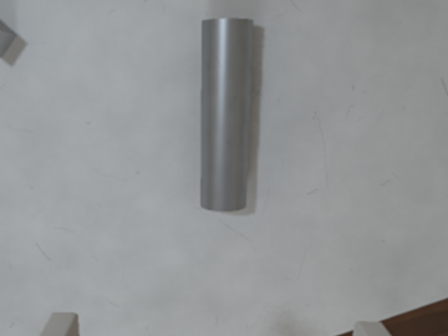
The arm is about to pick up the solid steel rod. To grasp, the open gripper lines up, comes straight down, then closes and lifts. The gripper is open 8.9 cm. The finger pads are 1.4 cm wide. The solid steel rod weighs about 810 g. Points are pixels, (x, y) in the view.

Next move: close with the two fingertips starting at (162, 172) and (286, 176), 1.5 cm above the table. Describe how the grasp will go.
It swings in the fingers, since they grip too far from its center of mass.
